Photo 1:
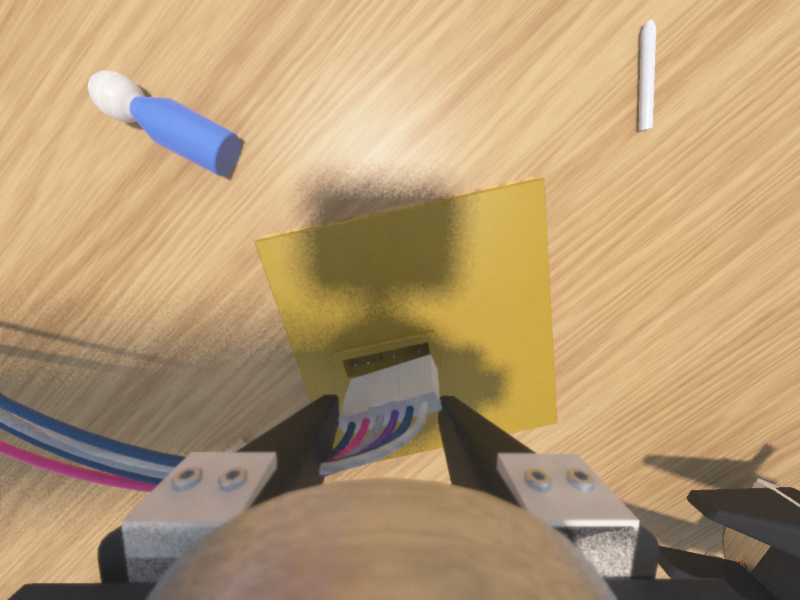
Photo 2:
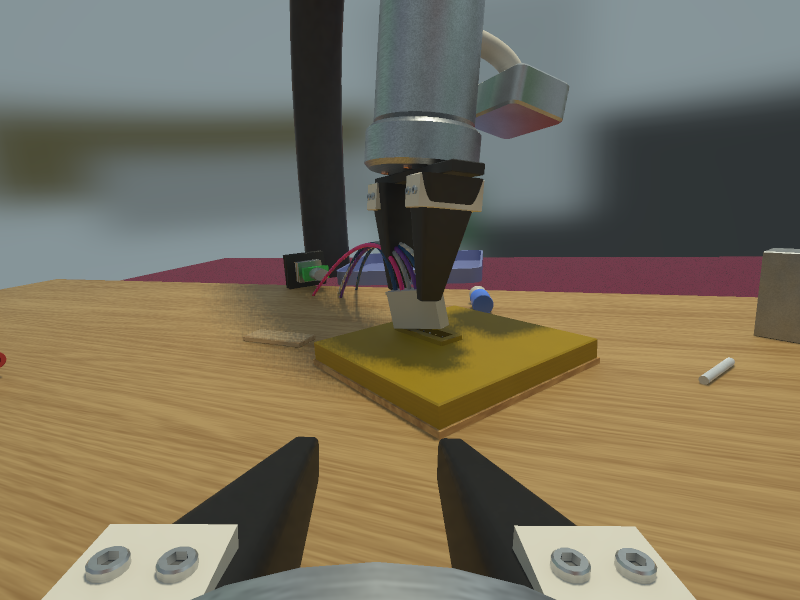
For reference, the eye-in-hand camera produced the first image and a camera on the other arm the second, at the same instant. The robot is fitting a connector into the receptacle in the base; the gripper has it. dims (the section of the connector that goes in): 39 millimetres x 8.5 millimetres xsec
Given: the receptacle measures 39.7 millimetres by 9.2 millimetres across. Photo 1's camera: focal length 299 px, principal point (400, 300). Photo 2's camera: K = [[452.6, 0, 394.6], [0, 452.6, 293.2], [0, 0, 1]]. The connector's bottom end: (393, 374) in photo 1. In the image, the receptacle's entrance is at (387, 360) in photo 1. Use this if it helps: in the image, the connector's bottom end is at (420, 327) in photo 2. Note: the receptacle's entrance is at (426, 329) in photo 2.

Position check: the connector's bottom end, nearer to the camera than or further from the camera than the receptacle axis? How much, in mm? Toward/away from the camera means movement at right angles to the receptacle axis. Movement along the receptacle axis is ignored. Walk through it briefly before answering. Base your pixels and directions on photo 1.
Photo 1: leading end at (393, 374), receptacle at (387, 360)
Photo 2: leading end at (420, 327), receptacle at (426, 329)
Let g be the gap along the axis, d the offset away from photo 1's camera, and s the offset to the right in photo 1
s ≈ 2.3 mm
In photo 1 it looks 6.3 mm out along the axis: 0.48 g + 0.88 d - 0.02 s = 6.3
In photo 2 it looks 1.7 mm out along the axis: 0.95 g - 0.15 d - 0.26 s = 1.7
Solving: g = 3.3 mm, d = 5.4 mm
=> Further, 5.4 mm

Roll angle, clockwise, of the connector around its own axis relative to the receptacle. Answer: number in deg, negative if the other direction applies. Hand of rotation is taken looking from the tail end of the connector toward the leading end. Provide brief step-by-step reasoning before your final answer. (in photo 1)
Across its leading end, its midline runs from (354, 386) to (434, 361)
Matched to the receptacle, that would run from (352, 379) to (436, 368)
So it's rolled about 11° anticlockwise
=> -11

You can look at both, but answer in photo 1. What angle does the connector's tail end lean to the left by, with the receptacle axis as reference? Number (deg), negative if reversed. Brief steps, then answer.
Leading end at (393, 374)
20 mm back along its center line: (389, 405)
If it were straight, that would be at (395, 401)
The difference has a component of 6.3 px to the left
At about 2.57 px/mm, that's 6.3 / 2.57 = 2.5 mm
Its tail end leans asin(2.5 / 20) = 7° that way, so its leading end points to the right
=> 7

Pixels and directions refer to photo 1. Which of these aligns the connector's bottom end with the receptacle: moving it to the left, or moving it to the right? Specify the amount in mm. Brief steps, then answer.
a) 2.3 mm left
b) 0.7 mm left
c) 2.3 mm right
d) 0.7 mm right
Leading end at (393, 374), receptacle at (387, 360)
Gap along the axis ≈ 3.2 mm
Pushed straight in, it lands at (393, 370)
Its miss has a component of 5.1 px to the right
Scale that way ≈ 2.18 px/mm
Offset = 5.1 / 2.18 = 2.3 mm
=> a

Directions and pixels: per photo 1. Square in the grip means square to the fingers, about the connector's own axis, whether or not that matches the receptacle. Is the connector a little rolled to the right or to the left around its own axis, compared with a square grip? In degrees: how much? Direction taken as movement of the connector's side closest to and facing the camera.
Left, 24°

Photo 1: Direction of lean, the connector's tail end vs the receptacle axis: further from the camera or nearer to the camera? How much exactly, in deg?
Further, 6°

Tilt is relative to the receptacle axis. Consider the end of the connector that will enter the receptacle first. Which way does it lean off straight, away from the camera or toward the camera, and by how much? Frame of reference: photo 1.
Toward the camera, 6°
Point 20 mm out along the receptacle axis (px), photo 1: (388, 385)
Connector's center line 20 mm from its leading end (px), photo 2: (414, 296)
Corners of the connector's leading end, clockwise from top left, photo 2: (394, 328), (402, 324), (449, 325), (440, 329)
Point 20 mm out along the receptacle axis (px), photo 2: (425, 299)
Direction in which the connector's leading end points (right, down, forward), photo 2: [0.20, 0.97, 0.15]
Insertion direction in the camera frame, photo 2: [0.06, 0.97, 0.22]
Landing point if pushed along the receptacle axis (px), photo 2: (420, 331)
